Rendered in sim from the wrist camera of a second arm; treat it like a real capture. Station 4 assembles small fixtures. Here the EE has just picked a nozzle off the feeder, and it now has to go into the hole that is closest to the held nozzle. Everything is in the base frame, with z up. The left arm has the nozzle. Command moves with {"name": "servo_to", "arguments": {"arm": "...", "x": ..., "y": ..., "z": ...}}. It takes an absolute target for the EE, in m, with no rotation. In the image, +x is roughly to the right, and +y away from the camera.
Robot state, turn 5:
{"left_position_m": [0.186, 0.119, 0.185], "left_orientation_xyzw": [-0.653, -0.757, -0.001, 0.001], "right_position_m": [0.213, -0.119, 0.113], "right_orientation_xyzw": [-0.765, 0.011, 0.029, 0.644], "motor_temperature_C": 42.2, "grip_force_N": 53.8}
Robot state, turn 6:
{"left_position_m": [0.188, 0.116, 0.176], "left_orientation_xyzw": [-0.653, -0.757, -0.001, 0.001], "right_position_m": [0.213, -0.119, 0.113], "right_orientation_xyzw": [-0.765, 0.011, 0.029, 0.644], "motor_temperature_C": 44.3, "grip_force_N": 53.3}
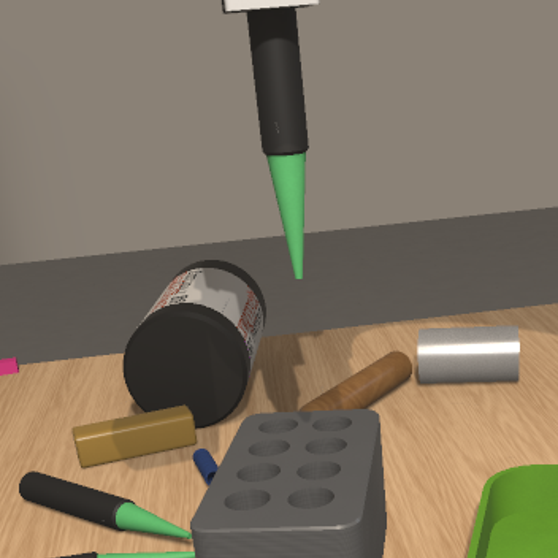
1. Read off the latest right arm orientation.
[-0.765, 0.011, 0.029, 0.644]
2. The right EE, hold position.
{"name": "servo_to", "arguments": {"arm": "right", "x": 0.213, "y": -0.119, "z": 0.113}}
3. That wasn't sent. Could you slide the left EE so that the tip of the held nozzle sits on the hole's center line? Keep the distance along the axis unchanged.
{"name": "servo_to", "arguments": {"arm": "left", "x": 0.188, "y": 0.116, "z": 0.176}}
